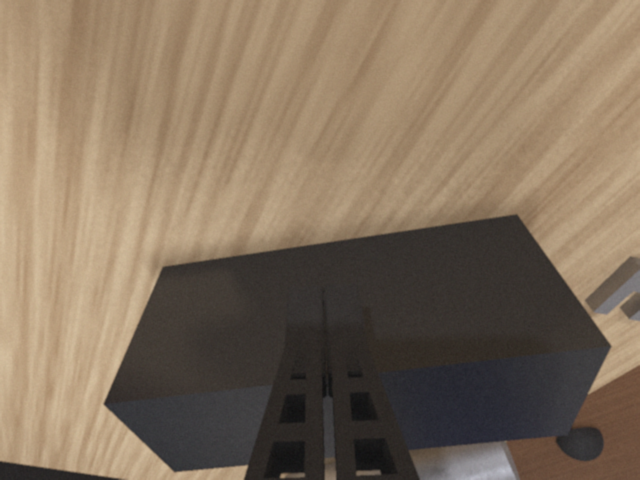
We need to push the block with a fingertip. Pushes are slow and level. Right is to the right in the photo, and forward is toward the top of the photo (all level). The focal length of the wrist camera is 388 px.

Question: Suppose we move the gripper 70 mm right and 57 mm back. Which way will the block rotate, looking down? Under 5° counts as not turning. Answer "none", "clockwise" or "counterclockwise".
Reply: clockwise
